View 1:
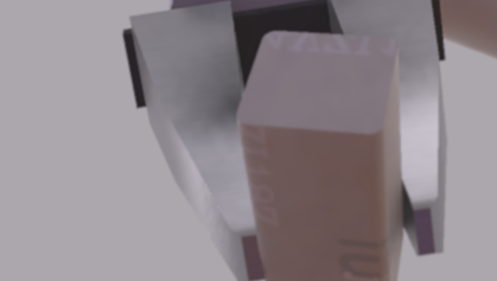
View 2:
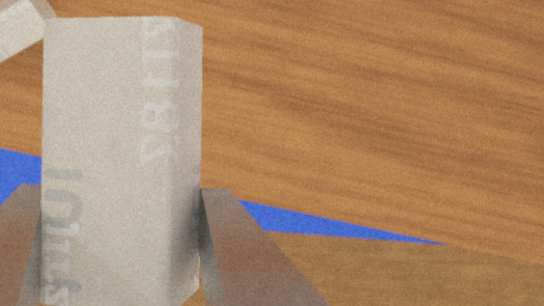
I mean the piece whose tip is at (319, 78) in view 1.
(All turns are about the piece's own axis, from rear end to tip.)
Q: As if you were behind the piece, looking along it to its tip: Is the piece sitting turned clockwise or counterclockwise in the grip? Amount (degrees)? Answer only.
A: 19 degrees counterclockwise
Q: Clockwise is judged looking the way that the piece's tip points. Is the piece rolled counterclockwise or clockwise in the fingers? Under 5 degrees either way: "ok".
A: Counterclockwise
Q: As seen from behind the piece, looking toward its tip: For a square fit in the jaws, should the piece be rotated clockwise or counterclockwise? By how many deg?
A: 19 degrees clockwise
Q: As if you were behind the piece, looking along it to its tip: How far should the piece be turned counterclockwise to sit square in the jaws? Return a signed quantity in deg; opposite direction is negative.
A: -19
